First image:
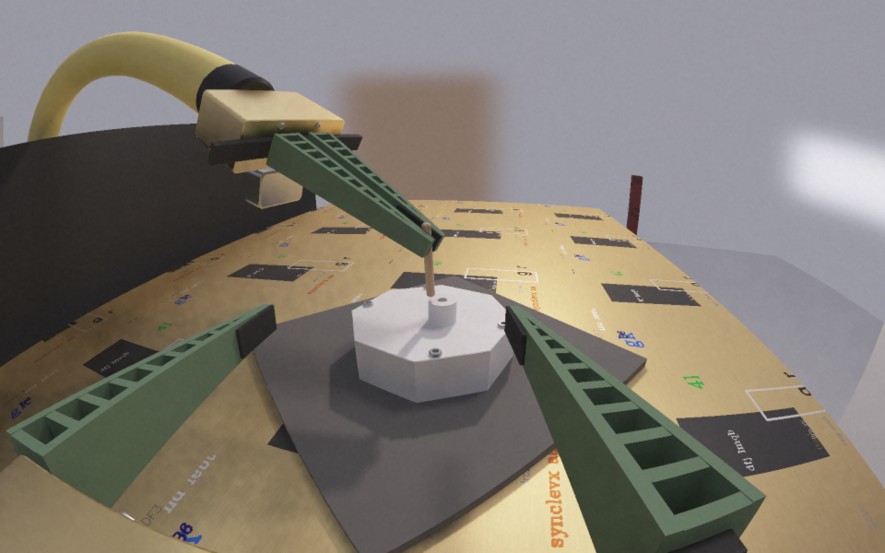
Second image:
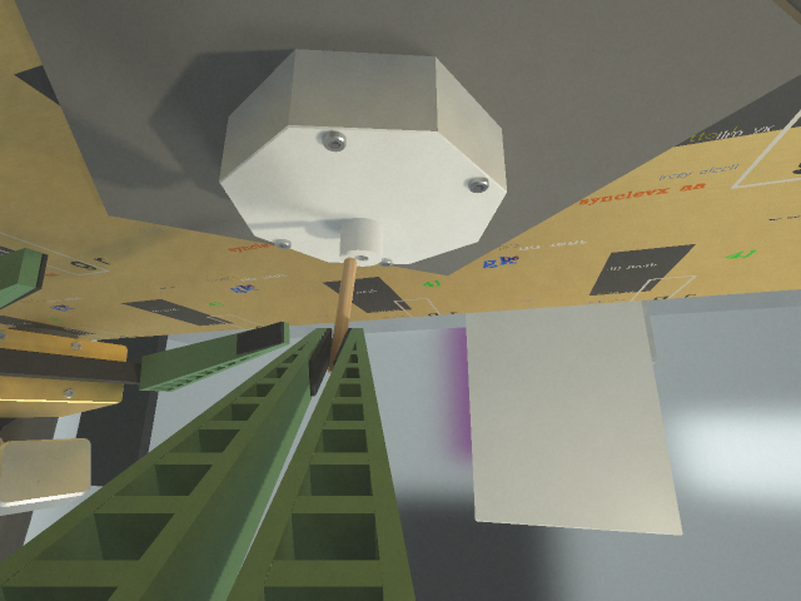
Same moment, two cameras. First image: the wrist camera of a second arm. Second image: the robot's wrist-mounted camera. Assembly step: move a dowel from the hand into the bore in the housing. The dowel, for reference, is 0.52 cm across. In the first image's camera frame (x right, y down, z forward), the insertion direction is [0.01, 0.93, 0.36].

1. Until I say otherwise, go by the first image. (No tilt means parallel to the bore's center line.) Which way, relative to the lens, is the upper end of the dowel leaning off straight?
Toward the lens

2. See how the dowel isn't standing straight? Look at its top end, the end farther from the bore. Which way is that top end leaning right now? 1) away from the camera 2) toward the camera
2

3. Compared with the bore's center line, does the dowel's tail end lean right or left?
Left

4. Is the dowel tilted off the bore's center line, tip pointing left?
No

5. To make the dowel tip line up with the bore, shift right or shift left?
Right

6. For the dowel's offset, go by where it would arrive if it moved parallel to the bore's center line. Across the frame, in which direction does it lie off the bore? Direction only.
left

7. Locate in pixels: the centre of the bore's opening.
[442, 299]

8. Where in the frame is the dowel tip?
[430, 295]

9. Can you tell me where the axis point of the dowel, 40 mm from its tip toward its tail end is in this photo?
[426, 231]

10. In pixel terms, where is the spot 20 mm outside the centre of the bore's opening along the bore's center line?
[442, 268]

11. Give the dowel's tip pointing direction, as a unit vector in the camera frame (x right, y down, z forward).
[0.05, 0.90, 0.43]

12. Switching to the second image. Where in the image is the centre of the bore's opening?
[360, 258]

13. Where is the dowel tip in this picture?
[350, 259]

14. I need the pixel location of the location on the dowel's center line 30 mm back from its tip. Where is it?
[340, 334]

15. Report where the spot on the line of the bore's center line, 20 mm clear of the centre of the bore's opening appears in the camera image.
[359, 305]

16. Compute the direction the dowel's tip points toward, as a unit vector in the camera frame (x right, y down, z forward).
[0.10, -0.95, 0.28]

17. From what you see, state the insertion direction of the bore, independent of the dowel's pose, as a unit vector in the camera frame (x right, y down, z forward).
[0.00, -0.96, 0.28]

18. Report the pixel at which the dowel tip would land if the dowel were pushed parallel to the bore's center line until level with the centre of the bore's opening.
[351, 252]

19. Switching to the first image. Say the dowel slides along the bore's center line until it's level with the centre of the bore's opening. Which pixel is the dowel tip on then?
[430, 299]
